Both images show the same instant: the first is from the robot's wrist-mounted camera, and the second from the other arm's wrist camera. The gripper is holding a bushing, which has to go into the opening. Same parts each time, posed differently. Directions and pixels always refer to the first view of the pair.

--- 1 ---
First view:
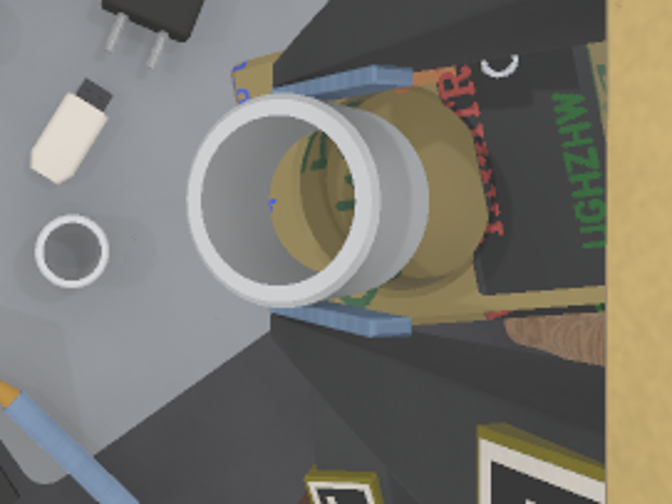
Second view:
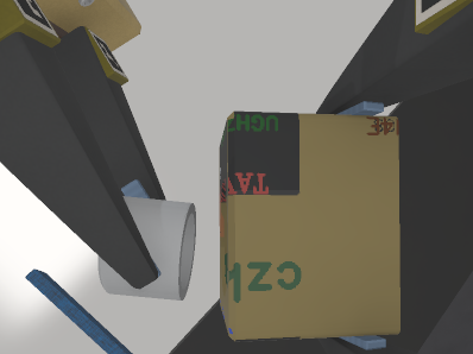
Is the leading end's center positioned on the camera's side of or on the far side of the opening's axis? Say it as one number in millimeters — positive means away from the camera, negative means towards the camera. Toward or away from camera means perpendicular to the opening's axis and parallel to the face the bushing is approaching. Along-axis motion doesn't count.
4
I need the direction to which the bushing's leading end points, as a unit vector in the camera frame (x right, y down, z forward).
[0.53, 0.01, 0.85]

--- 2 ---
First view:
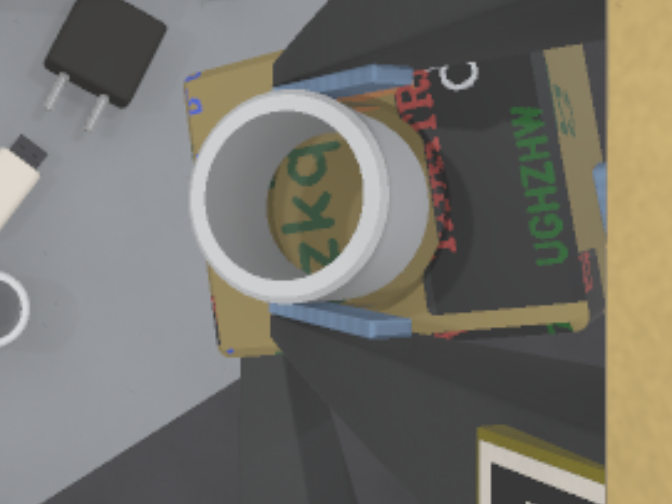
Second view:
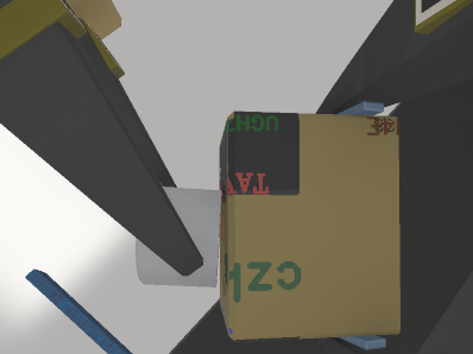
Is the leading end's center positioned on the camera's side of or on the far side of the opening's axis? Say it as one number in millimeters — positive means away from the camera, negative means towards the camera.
0
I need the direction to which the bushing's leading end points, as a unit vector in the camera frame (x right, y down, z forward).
[0.48, 0.08, 0.87]

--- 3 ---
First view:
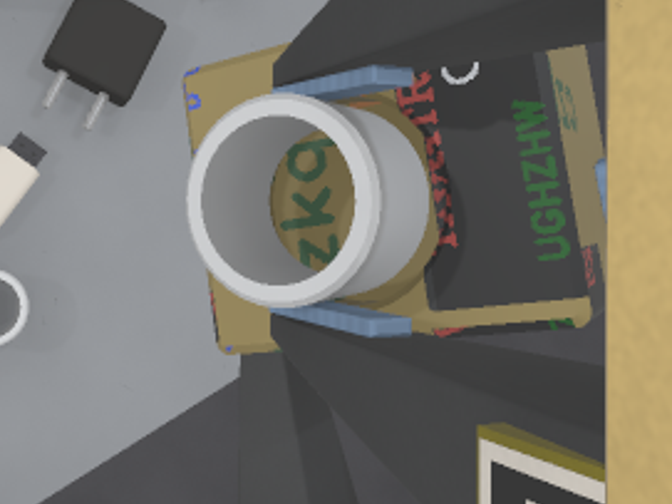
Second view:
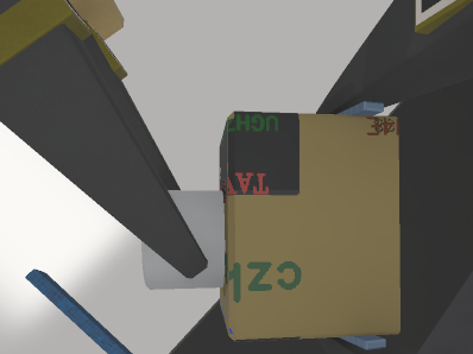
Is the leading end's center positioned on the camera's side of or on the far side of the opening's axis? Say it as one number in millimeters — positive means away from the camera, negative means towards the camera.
0
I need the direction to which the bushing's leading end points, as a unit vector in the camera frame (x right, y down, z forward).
[0.53, 0.01, 0.85]

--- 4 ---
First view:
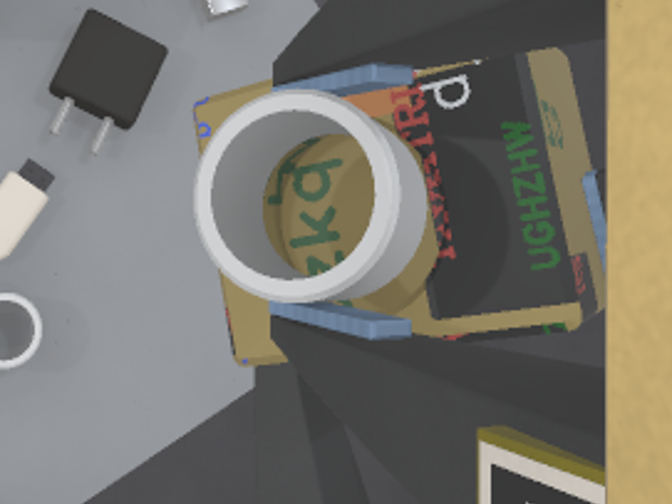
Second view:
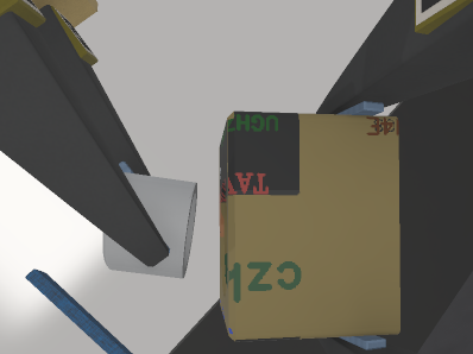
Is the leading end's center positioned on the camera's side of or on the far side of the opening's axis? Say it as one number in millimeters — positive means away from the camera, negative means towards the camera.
-2
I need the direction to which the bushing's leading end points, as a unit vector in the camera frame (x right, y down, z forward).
[0.41, 0.10, 0.91]

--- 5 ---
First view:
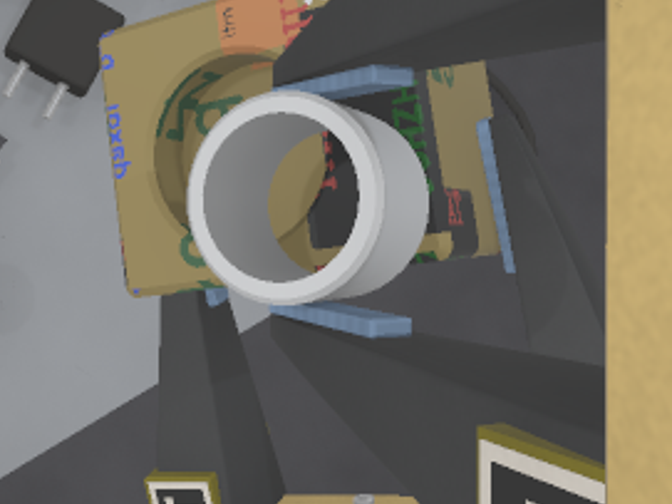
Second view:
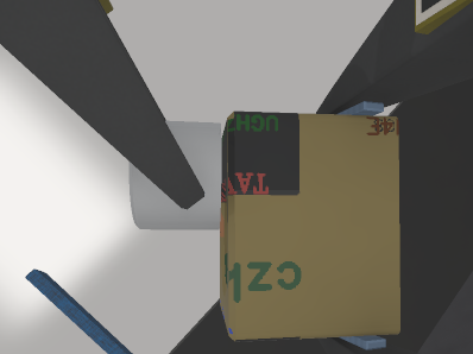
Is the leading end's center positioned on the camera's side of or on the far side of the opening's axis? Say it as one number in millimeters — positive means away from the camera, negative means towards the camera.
-20
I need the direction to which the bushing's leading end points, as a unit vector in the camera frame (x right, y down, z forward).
[0.51, 0.05, 0.86]

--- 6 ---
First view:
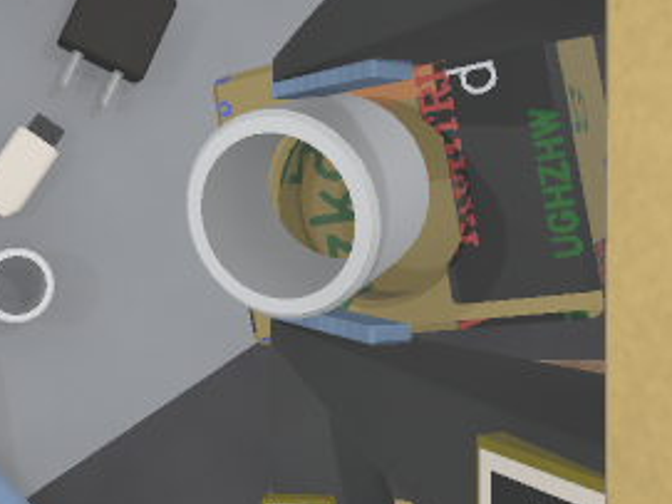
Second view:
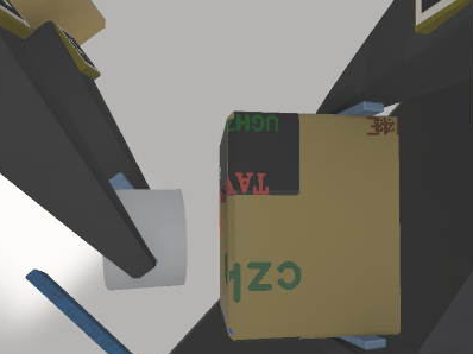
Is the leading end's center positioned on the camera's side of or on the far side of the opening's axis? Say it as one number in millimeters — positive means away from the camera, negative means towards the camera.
-1
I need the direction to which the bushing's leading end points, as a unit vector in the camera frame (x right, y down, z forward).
[0.52, -0.19, 0.83]
